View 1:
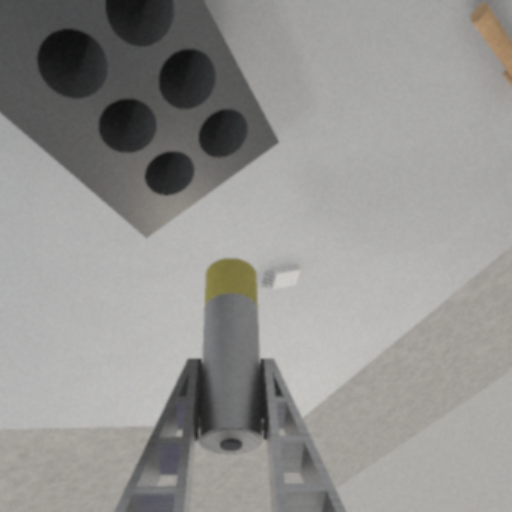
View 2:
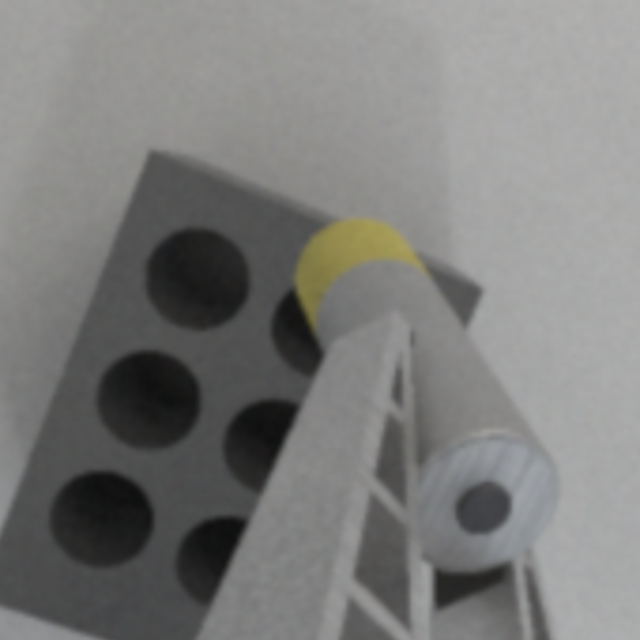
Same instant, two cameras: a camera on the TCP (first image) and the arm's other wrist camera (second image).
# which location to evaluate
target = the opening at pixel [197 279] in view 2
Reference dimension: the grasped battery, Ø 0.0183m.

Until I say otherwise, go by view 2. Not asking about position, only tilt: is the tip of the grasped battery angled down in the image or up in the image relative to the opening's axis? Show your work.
Tip at (355, 273)
50 mm back along its center line: (444, 437)
If it were straight, that would be at (364, 308)
The difference has a component of 134.9 px down in the image
At about 8.52 px/mm, that's 134.9 / 8.52 = 15.8 mm
Its tail end leans asin(15.8 / 50) = 18° that way, so its tip points up in the image
Answer: Up
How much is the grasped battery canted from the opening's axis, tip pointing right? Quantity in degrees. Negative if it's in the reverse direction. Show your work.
Tip at (355, 273)
50 mm back along its center line: (444, 437)
If it were straight, that would be at (364, 308)
The difference has a component of 79.3 px right
At about 8.66 px/mm, that's 79.3 / 8.66 = 9.2 mm
Its tail end leans asin(9.2 / 50) = 11° that way, so its tip points left
Answer: -11
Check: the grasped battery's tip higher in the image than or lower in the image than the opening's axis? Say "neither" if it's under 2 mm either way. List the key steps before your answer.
Tip at (355, 273), opening at (197, 279)
Gap along the axis ≈ 43.4 mm
Pushed straight in, it lands at (350, 255)
Its miss has a component of 22.2 px up in the image
Scale that way ≈ 5.39 px/mm
Offset = 22.2 / 5.39 = 4.1 mm
Answer: Higher
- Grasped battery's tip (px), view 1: (231, 275)
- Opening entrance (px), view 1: (223, 134)
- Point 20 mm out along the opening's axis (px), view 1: (244, 168)
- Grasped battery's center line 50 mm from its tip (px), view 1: (231, 397)
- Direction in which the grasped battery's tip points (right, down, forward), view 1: [-0.05, -0.83, 0.55]
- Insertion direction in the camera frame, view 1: [-0.40, -0.80, 0.45]
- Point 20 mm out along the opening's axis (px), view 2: (185, 289)
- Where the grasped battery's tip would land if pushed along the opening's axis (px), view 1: (191, 197)
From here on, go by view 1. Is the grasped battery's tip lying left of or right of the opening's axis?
Left
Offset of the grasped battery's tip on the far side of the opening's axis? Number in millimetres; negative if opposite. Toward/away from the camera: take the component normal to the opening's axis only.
17.8
